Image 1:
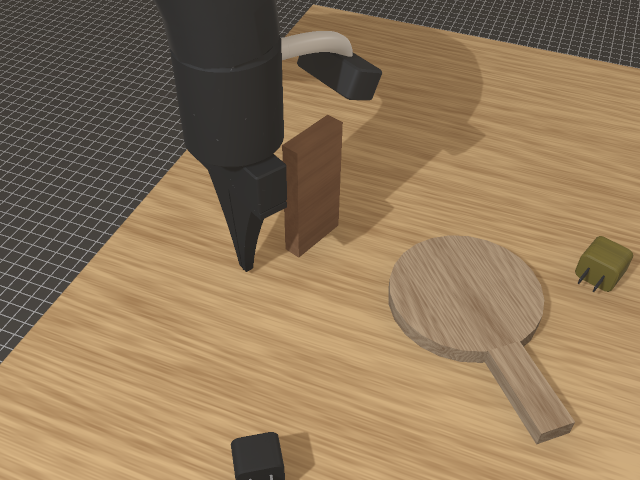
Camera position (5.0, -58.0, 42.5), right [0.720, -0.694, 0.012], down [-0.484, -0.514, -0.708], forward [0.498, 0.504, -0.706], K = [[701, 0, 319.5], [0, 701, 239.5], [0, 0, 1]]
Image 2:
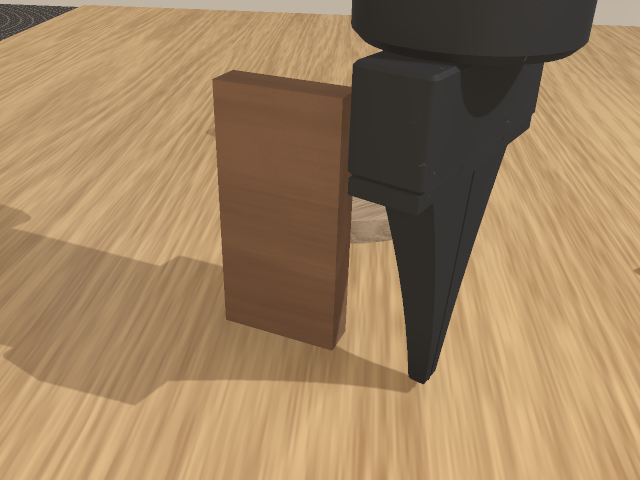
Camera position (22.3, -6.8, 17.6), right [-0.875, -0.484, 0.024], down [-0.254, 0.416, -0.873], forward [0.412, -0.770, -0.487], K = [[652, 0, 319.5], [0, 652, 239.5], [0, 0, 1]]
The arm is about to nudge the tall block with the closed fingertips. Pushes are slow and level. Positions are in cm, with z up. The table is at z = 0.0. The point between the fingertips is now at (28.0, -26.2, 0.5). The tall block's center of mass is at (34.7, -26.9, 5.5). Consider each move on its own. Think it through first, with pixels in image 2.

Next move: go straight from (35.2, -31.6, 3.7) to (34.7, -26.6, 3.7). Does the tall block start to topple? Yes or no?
Center of mass: (284, 216)
Path: (328, 209) to (281, 258)
The push is 3.7 cm up, and the edge of the base is 0.8 cm past the center of mass.
Tipping takes table friction over about 0.2, and most tables have more.
Answer: Yes

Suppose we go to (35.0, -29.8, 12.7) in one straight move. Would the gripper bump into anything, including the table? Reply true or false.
Path of the gripper's tip: (421, 376) to (317, 22)
Height above the table: 0.5 cm to 12.7 cm
After 6.8 cm, a finger hits the tall block at (344, 97).
Answer: true

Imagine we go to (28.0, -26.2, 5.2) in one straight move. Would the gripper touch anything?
Path of the gripper's tip: (421, 376) to (434, 275)
Height above the table: 0.5 cm to 5.2 cm
Nothing is in the way.
Answer: No
